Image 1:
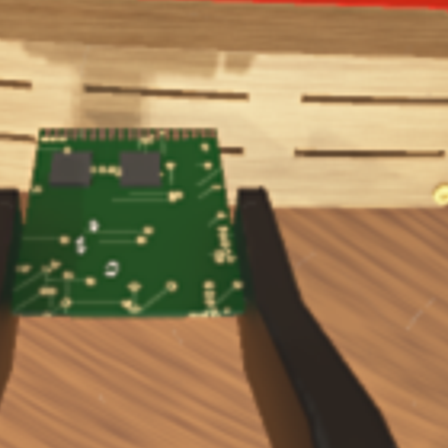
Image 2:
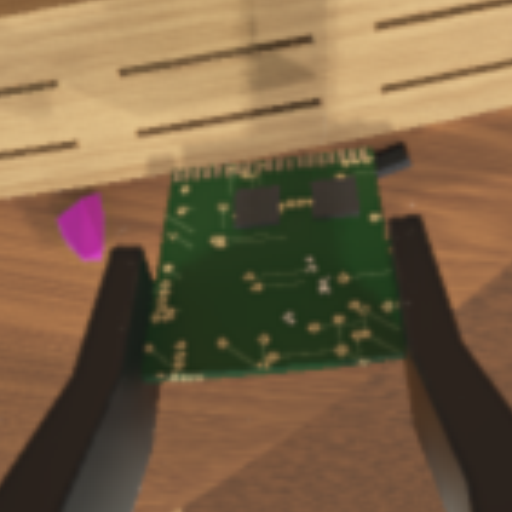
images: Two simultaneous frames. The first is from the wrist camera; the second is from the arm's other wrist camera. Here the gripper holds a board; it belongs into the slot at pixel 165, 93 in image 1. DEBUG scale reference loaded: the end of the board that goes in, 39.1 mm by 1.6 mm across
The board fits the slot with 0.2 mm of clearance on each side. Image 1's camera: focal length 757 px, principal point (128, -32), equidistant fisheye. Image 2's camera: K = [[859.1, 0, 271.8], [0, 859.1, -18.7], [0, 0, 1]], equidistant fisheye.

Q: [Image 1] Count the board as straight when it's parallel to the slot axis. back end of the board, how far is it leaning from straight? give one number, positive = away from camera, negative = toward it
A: +3°
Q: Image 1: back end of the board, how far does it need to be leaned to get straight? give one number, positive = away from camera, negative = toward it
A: -3°
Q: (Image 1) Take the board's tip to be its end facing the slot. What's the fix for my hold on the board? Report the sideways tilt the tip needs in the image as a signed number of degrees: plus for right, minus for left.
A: 6°
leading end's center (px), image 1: (128, 130)
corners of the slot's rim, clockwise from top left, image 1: (83, 85), (248, 94), (247, 100), (83, 92)
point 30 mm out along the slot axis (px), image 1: (156, 166)
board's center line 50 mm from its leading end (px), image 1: (128, 304)
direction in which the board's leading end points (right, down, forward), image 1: [0.00, -0.42, 0.91]
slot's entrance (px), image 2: (229, 119)
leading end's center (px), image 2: (271, 161)
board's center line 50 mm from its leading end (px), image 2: (271, 359)
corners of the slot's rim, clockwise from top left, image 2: (136, 131), (321, 98), (322, 105), (138, 138)
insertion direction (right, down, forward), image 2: [-0.11, -0.46, 0.88]
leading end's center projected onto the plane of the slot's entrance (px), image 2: (263, 111)
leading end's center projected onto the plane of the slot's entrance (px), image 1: (135, 93)
